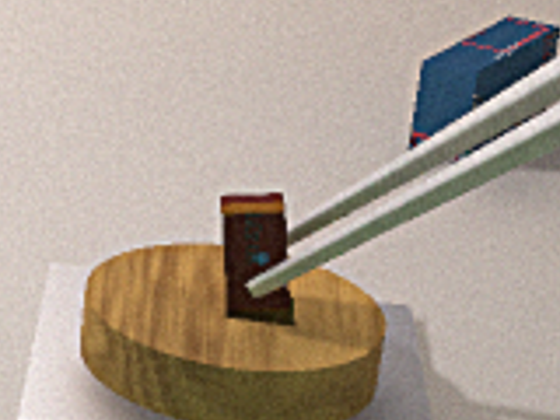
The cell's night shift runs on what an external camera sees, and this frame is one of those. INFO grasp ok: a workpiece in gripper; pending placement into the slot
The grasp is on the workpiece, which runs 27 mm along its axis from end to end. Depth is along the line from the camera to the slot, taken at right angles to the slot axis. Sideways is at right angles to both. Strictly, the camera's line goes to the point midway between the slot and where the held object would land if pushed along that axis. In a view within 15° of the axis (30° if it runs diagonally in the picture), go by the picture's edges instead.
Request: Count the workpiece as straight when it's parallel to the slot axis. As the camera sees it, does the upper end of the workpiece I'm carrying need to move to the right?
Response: Yes
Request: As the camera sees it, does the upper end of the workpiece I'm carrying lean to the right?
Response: No
